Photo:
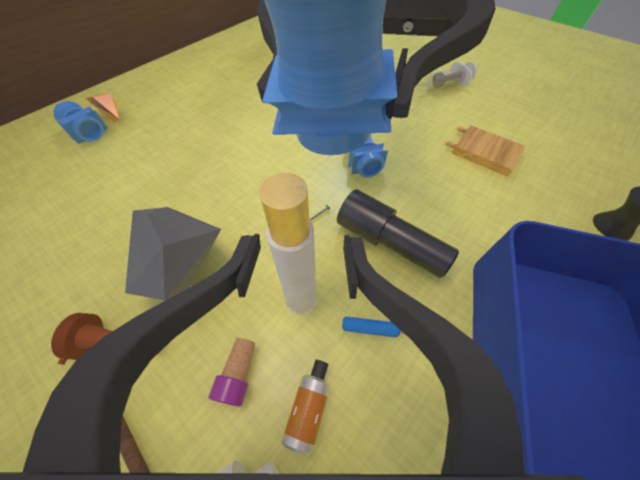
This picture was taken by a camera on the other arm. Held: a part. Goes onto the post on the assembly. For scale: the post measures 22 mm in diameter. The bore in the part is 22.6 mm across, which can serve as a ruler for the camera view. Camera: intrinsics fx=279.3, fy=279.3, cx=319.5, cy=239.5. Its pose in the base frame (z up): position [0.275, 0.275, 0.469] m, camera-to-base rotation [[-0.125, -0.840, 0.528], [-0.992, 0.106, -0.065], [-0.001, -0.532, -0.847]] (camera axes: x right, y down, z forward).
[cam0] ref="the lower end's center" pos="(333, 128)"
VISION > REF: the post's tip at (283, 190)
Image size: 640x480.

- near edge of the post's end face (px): (283, 209)
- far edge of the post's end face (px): (283, 172)
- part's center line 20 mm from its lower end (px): (330, 76)
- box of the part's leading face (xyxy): [296, 104, 371, 155]
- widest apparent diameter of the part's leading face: 76 px
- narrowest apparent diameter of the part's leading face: 51 px
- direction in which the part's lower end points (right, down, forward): [0.09, 0.50, 0.86]
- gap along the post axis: 26.5 mm
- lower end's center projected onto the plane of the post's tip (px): (331, 178)
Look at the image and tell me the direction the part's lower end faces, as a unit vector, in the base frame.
[0.03, -0.09, -1.00]
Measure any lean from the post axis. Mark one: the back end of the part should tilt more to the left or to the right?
right
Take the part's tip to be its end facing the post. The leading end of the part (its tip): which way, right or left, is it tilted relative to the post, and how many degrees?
Right, 5°
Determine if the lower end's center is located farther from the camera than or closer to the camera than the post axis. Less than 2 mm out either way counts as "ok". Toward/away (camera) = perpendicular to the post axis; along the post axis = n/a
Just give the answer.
farther
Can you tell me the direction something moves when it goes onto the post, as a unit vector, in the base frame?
[0.00, 0.00, -1.00]
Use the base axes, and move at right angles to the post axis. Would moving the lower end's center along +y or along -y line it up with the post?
+y
